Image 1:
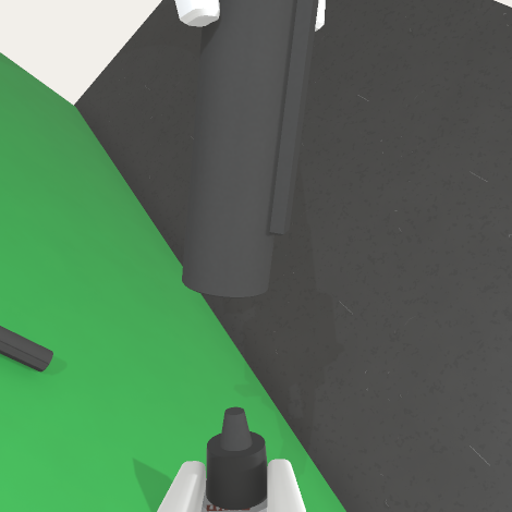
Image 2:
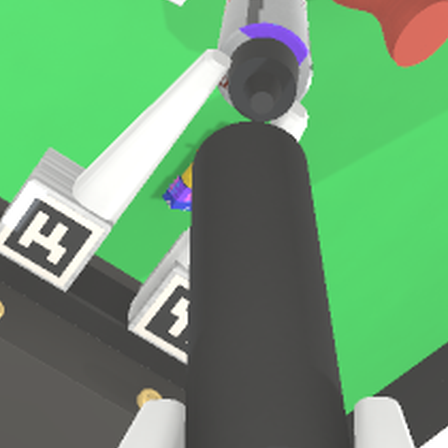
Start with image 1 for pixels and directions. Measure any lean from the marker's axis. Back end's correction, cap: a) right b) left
b
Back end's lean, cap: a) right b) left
a
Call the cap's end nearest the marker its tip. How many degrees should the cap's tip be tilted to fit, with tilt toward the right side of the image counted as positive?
8°
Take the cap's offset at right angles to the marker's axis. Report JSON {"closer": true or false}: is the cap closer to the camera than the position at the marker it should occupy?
{"closer": true}
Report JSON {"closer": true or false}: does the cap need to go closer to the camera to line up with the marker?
{"closer": false}
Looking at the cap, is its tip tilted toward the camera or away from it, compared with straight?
away
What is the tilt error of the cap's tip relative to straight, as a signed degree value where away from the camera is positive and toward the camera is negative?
+7°
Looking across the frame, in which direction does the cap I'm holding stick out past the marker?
To the left.
